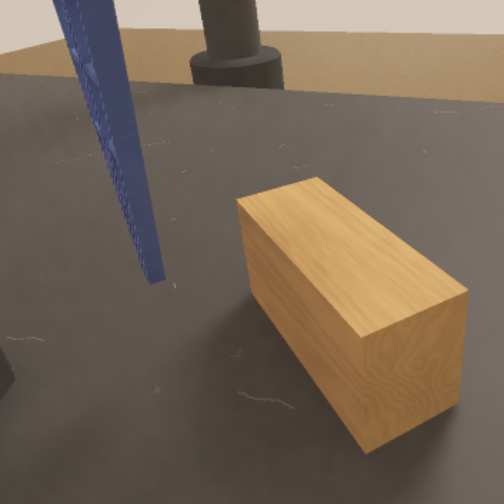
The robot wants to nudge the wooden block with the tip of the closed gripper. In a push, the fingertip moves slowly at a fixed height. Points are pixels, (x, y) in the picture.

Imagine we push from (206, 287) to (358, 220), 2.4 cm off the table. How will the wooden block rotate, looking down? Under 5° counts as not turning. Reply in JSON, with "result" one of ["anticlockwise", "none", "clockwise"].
{"result": "clockwise"}
